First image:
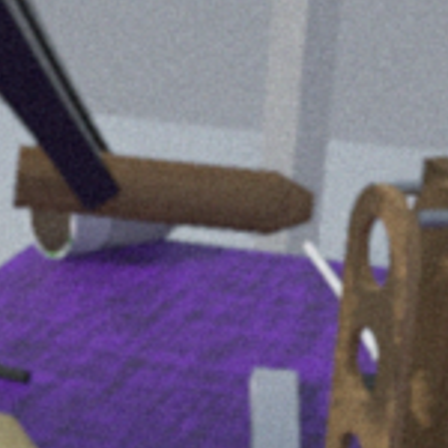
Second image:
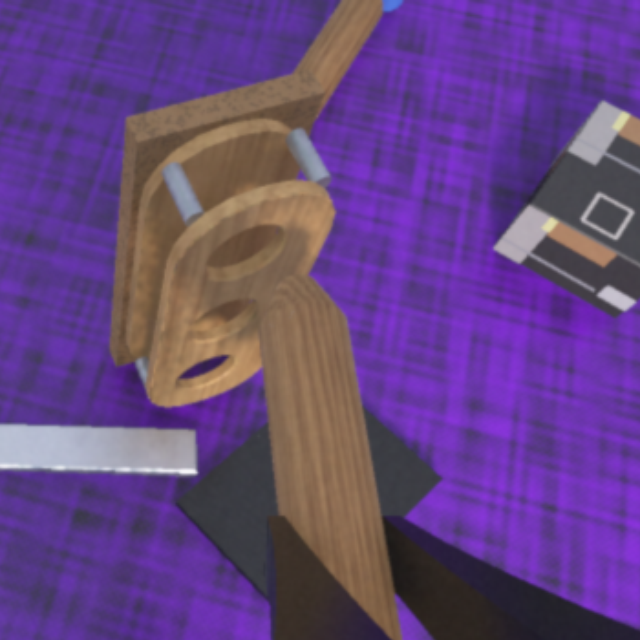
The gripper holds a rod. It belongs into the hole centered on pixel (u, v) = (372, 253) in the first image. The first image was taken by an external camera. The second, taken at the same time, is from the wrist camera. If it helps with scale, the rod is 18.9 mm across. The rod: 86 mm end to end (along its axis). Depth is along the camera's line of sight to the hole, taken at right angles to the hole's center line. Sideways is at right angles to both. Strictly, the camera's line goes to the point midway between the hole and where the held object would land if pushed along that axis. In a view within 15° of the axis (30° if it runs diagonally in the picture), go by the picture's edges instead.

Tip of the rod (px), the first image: (312, 207)
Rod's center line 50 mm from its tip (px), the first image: (139, 189)
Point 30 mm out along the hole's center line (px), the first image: (274, 257)
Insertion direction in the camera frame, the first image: [0.98, -0.06, 0.17]
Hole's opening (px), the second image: (246, 254)
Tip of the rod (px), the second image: (296, 285)
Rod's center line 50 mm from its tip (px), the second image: (325, 493)
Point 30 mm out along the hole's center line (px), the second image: (296, 354)
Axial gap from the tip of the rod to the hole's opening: 20.0 mm
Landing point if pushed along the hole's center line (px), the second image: (260, 217)
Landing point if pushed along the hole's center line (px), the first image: (377, 205)
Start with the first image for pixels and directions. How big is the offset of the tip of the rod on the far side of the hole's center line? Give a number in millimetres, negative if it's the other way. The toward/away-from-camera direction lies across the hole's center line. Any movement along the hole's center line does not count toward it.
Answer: -4.6
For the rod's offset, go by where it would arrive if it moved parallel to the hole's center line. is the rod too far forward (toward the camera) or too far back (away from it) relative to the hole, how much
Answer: too far forward, 4.6 mm
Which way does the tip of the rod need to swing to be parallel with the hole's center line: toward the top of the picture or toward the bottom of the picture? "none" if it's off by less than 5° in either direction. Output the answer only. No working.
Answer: Up
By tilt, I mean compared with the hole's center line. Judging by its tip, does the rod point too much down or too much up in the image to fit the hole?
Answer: down
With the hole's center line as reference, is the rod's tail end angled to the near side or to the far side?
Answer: Far side
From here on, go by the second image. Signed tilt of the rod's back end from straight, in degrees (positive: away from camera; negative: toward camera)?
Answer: -12°
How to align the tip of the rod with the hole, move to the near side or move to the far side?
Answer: Far side
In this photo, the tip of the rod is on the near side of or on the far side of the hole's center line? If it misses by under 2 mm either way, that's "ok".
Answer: Near side
